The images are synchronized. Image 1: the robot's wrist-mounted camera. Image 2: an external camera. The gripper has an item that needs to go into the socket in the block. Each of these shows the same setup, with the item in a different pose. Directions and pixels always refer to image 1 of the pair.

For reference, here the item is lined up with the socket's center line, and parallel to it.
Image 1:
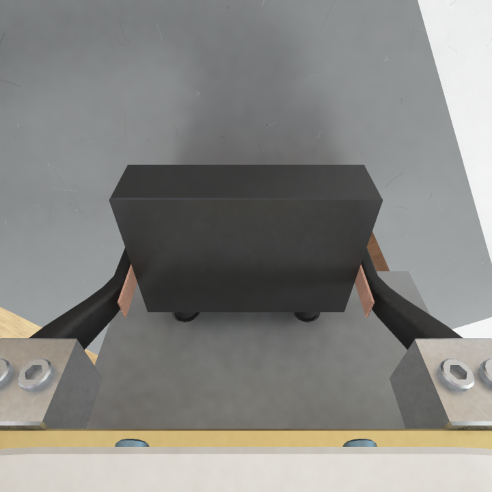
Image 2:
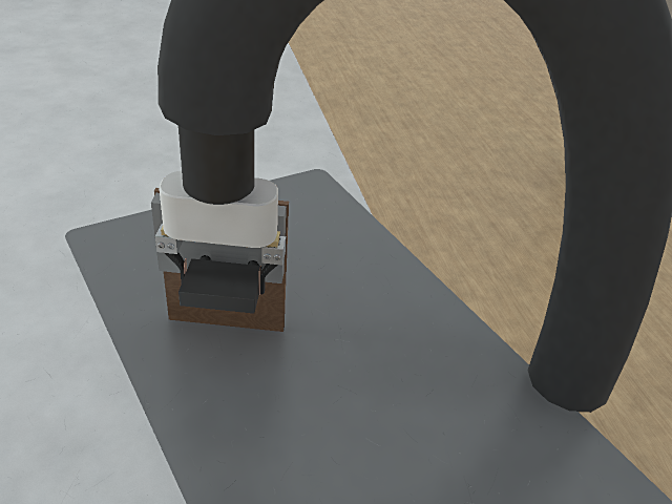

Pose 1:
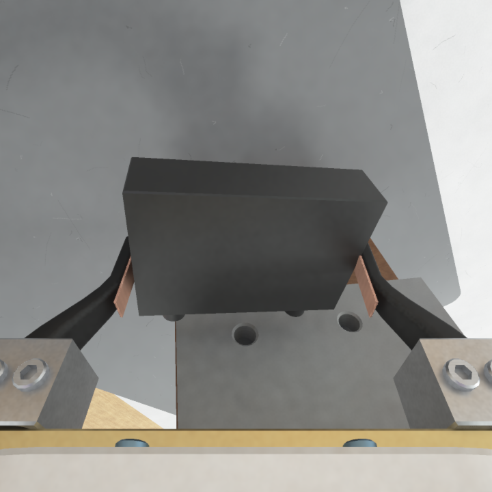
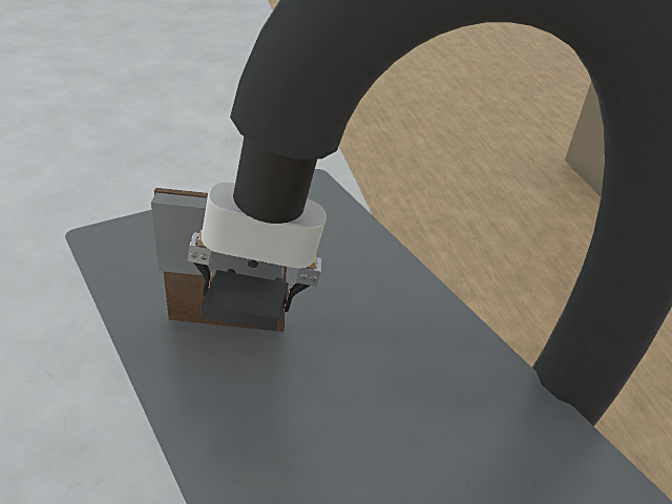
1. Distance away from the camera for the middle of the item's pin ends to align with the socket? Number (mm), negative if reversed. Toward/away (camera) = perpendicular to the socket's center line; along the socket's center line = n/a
7.9
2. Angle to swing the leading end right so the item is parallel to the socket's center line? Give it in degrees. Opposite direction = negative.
4
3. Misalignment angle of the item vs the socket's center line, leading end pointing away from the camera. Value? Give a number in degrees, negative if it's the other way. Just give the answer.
-2
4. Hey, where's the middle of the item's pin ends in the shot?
(235, 310)
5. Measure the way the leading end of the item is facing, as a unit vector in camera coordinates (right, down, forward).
[-0.13, 0.74, 0.66]

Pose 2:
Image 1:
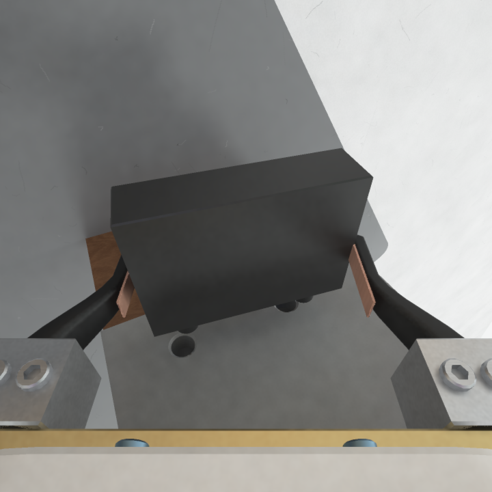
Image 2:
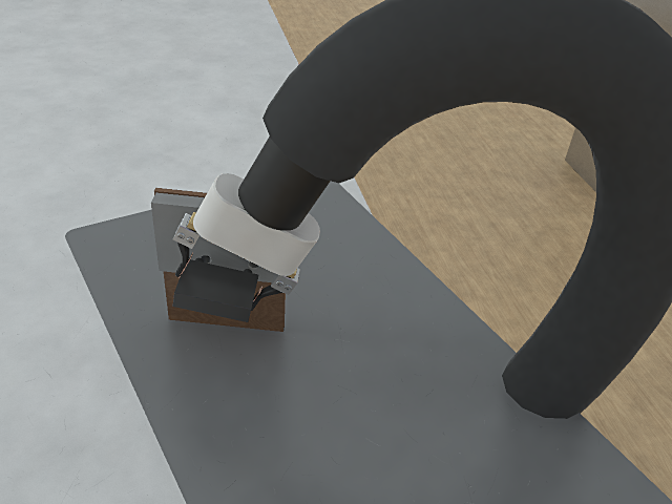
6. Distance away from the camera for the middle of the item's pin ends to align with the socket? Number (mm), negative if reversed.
0.7
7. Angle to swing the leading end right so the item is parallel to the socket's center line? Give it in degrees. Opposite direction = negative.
-1
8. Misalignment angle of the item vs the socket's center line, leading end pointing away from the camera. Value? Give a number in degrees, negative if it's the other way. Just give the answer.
0
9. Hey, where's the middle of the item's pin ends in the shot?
(246, 309)
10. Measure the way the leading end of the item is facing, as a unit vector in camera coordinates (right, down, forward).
[0.02, 0.72, 0.69]
